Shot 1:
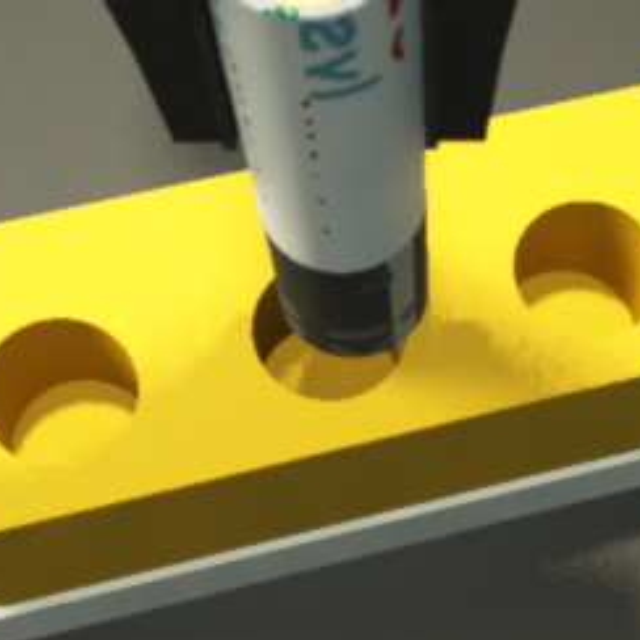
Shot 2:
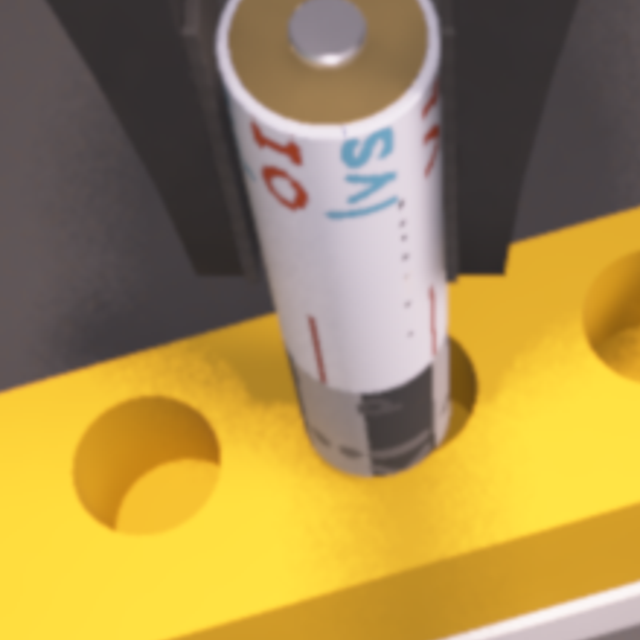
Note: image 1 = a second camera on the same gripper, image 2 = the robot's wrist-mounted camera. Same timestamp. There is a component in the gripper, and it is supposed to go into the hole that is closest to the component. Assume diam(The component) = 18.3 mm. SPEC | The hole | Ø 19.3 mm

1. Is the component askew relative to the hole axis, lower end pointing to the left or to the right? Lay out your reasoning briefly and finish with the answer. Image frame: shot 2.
Lower end at [375, 410]
50 mm back along its center line: [343, 155]
If it were straight, that would be at [306, 156]
The difference has a component of 35.7 px to the right
At about 10.95 px/mm, that's 35.7 / 10.95 = 3.3 mm
Its tail end leans asin(3.3 / 50) = 4° that way, so its lower end points to the left
So: Left
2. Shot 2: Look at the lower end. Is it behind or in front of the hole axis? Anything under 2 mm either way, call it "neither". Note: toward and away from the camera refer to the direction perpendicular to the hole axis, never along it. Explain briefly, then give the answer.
Shot 2: lower end at [375, 410], hole at [402, 390]
Shot 1: lower end at [354, 290], hole at [329, 328]
Let g be the gap along the axis, d the offset away from shot 2's camera, and s the offset to the right in shot 2
s ≈ -3.9 mm
In shot 2 it looks -1.7 mm out along the axis: 0.48 g + 0.88 d + 0.02 s = -1.7
In shot 1 it looks 4.6 mm out along the axis: 0.43 g - 0.89 d - 0.18 s = 4.6
Solving: g = 2.5 mm, d = -3.2 mm
So: In front
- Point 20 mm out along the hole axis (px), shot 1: [327, 249]
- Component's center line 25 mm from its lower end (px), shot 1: [340, 182]
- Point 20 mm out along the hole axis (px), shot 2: [383, 305]
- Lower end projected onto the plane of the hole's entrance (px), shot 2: [378, 419]
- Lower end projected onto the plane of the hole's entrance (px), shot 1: [354, 299]
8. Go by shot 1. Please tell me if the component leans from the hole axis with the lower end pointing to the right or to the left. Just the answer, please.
Right
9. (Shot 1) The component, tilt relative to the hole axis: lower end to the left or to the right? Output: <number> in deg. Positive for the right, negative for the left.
4
